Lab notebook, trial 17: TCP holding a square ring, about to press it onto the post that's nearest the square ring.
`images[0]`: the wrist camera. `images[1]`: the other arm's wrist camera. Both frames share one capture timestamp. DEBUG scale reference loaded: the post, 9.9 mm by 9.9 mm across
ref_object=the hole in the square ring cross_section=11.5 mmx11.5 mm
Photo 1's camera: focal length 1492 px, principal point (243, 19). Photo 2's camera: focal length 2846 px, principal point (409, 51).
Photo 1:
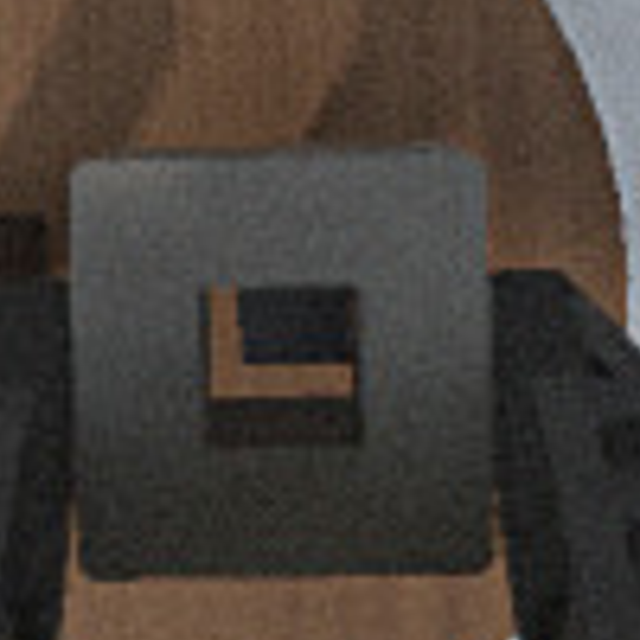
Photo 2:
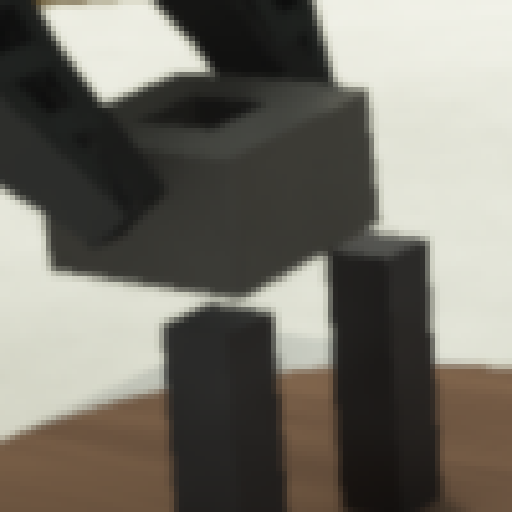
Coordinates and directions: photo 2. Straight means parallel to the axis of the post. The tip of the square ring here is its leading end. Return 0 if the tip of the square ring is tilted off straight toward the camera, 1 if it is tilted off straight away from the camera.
1

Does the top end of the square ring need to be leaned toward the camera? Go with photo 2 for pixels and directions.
No

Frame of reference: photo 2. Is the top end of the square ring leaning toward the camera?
Yes

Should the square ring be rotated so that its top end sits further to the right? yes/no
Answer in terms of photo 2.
yes

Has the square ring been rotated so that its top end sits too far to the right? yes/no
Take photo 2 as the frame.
no
